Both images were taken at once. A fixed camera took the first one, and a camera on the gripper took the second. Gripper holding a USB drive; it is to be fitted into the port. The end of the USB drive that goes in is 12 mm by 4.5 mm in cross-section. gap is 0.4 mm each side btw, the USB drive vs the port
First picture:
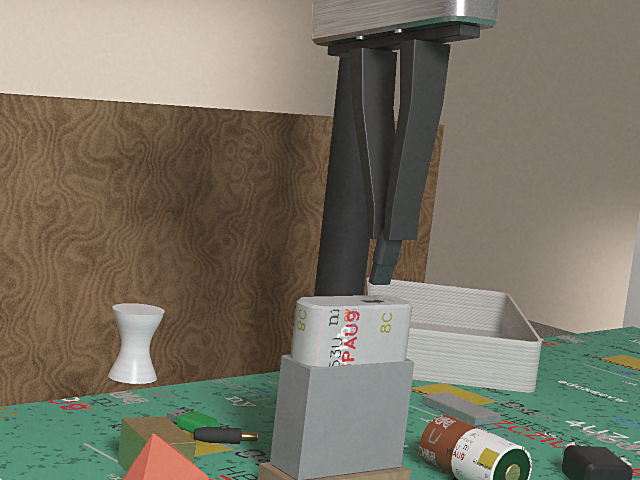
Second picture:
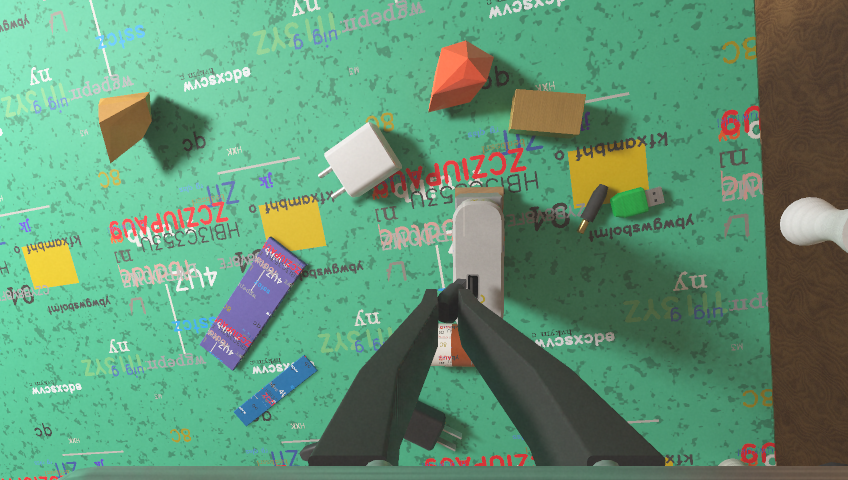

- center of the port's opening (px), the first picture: [373, 301]
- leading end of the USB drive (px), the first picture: [379, 283]
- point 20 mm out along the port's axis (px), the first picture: [377, 266]
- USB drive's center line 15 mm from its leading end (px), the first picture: [385, 258]
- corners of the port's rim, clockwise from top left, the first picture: [361, 300], [379, 300], [384, 302], [366, 302]
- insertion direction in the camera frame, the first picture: [-0.11, 0.98, 0.14]
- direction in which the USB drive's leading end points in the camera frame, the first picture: [-0.21, 0.93, 0.29]
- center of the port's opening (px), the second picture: [472, 286]
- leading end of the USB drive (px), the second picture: [461, 290]
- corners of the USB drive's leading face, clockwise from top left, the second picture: [457, 278], [466, 279], [466, 302], [457, 301]
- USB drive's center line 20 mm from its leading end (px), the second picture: [451, 302]
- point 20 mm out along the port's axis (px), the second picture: [471, 298]
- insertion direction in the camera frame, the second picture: [0.15, -0.16, 0.98]
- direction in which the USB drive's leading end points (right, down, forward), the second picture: [0.33, -0.15, 0.93]
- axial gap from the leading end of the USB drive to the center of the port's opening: 11.3 mm
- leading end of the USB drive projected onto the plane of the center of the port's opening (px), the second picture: [462, 284]
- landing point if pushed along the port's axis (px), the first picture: [376, 303]

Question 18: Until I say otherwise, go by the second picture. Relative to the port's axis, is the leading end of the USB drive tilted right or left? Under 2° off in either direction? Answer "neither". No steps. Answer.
right

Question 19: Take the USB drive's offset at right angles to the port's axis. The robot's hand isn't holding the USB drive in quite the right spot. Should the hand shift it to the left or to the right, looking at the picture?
It should shift it to the right.

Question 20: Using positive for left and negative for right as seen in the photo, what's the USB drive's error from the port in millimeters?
+5.3 mm

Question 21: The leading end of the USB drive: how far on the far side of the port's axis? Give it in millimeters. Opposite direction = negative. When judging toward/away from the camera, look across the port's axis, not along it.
-0.8
